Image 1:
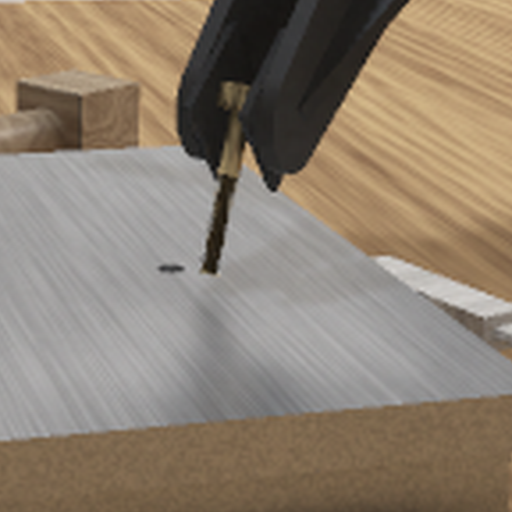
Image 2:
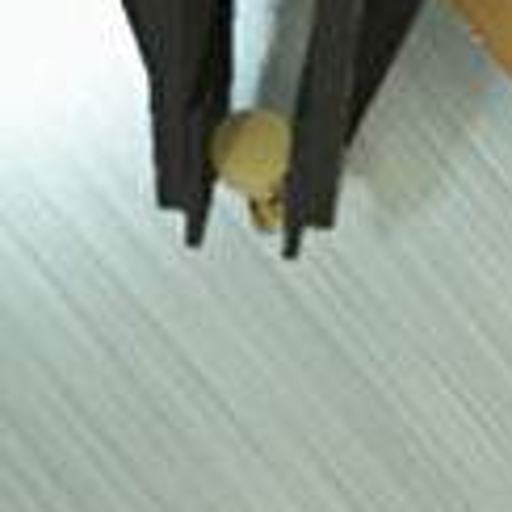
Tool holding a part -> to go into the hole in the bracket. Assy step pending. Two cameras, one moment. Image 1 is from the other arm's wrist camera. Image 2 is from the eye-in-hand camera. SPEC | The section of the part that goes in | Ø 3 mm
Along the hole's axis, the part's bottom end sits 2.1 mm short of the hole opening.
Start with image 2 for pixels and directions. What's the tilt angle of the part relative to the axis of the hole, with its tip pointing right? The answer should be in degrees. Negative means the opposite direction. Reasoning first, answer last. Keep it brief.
Tip at [266, 220]
20 mm back along its center line: [256, 166]
If it were straight, that would be at [242, 251]
The difference has a component of 12.3 px right
At about 11.57 px/mm, that's 12.3 / 11.57 = 1.1 mm
Its back end leans asin(1.1 / 20) = 3° that way, so its tip points left
Final answer: -3
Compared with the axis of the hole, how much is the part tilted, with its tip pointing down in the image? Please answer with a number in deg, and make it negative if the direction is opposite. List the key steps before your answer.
Tip at [266, 220]
20 mm back along its center line: [256, 166]
If it were straight, that would be at [242, 251]
The difference has a component of 83.4 px up in the image
At about 11.47 px/mm, that's 83.4 / 11.47 = 7.3 mm
Its back end leans asin(7.3 / 20) = 21° that way, so its tip points down in the image
Final answer: 21
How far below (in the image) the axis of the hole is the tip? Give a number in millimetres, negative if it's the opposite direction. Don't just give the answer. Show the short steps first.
Tip at [266, 220], hole at [187, 157]
Gap along the axis ≈ 2.1 mm
Pushed straight in, it lands at [268, 218]
Its miss has a component of 61.4 px down in the image
Scale that way ≈ 10.07 px/mm
Offset = 61.4 / 10.07 = 6.1 mm
Final answer: 6.1
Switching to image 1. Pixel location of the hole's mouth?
[171, 268]
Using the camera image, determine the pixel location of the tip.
[208, 274]
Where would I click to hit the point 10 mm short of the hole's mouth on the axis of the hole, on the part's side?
[172, 199]
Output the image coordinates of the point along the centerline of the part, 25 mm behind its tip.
[245, 94]
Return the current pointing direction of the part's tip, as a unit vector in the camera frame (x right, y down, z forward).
[-0.21, 0.97, -0.14]
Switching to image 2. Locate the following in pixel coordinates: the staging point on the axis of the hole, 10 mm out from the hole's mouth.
[171, 167]
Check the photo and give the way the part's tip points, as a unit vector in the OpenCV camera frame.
[-0.09, 0.33, 0.94]
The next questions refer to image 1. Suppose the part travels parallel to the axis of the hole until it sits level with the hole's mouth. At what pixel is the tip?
[208, 289]
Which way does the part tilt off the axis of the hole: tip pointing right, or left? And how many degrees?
left, 10°
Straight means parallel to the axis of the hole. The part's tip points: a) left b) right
a
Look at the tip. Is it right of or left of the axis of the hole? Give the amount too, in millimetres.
right, 5.2 mm
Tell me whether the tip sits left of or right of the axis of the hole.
right
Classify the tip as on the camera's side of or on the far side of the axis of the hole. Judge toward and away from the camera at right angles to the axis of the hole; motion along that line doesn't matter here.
camera's side
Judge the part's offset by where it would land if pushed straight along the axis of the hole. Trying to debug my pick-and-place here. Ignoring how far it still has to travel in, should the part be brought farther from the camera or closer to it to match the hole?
Farther
